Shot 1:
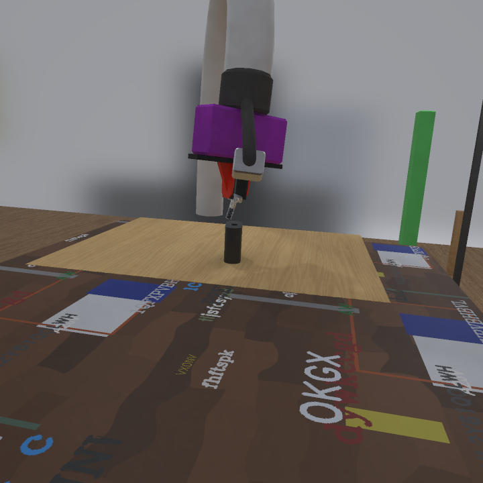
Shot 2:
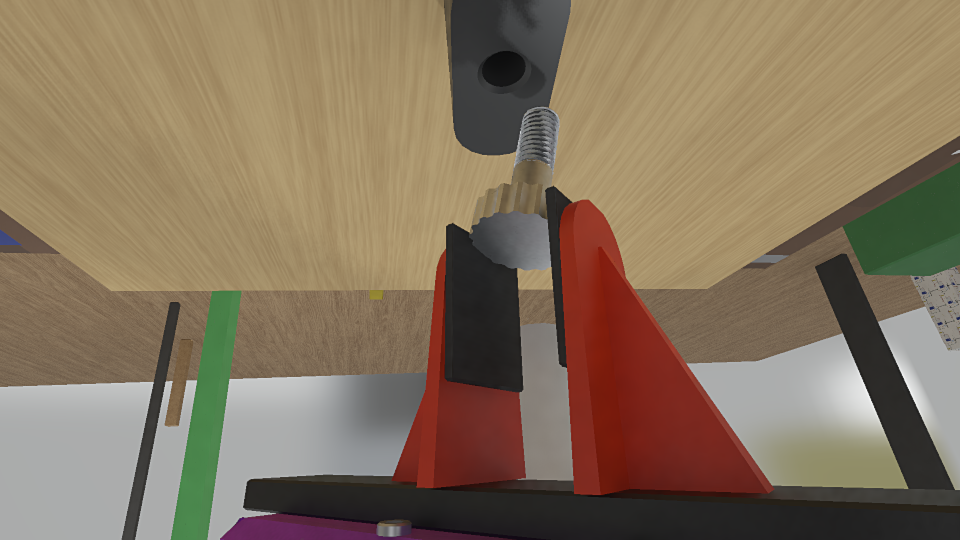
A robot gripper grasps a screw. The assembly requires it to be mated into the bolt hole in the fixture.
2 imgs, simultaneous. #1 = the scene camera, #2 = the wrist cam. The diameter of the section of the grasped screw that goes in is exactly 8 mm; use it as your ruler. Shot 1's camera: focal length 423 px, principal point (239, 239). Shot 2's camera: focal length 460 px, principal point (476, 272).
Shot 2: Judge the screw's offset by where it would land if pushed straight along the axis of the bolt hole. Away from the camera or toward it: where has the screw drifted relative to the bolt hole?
Away from it
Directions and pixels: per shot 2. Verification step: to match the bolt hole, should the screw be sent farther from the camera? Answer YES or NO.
NO
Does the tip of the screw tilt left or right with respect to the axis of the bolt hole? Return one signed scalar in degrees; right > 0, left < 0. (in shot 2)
13.7
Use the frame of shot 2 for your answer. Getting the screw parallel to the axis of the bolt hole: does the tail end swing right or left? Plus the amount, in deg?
right, 13.7°
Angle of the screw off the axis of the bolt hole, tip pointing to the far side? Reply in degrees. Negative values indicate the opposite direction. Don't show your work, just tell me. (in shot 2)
7.5
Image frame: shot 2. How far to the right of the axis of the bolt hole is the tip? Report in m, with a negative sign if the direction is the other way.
0.006
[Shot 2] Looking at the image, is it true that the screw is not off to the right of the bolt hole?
No
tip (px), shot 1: (228, 218)
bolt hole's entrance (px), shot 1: (234, 224)
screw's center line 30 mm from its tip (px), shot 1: (235, 196)
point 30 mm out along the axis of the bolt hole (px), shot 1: (235, 201)
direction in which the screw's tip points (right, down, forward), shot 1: [-0.30, 0.91, 0.29]
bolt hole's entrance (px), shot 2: (504, 73)
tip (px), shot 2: (541, 119)
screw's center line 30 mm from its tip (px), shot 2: (522, 237)
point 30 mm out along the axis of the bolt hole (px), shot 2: (522, 198)
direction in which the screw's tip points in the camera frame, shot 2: [0.18, -0.86, 0.47]
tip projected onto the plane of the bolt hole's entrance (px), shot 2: (537, 97)
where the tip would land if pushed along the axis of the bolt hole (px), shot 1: (228, 223)
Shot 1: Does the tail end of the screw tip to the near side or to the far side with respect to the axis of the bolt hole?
near side
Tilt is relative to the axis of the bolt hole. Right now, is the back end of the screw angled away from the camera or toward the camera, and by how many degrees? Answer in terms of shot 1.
Toward the camera, 4.5 degrees
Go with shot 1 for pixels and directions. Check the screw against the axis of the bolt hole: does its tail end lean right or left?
right
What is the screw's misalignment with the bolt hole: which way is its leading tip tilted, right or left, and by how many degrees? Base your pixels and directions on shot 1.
Left, 14.9 degrees
